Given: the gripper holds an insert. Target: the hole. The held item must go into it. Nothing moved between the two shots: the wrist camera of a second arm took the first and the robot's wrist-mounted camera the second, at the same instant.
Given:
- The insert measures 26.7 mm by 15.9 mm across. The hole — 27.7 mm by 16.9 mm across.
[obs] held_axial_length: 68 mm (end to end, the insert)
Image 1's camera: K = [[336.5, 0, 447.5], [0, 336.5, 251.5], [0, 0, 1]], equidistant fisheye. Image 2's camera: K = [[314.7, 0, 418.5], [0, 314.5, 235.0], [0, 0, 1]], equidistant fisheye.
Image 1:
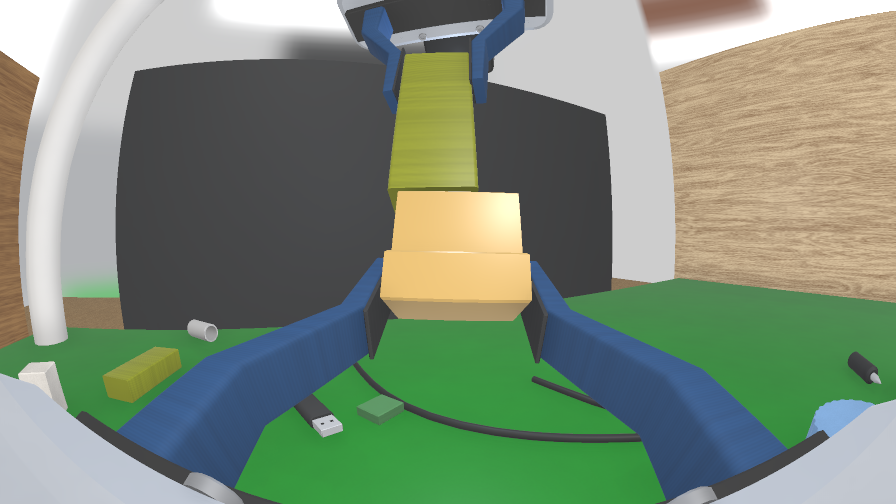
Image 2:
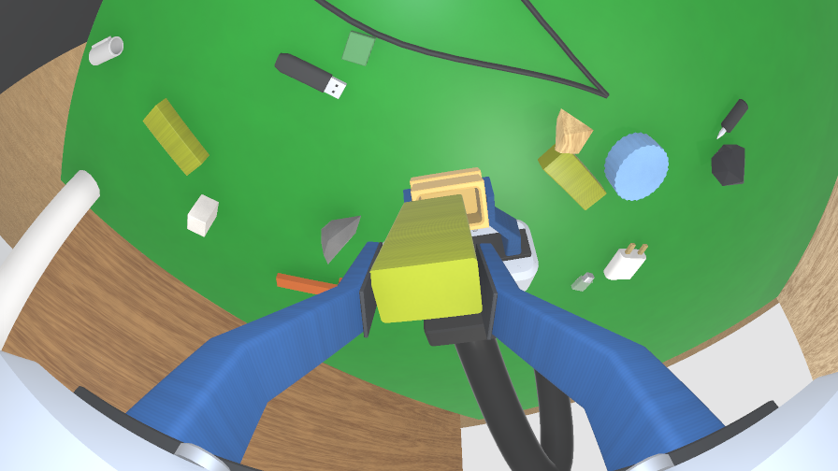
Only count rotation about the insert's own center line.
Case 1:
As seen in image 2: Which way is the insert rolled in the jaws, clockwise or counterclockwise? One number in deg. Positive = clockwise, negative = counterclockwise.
-10.1
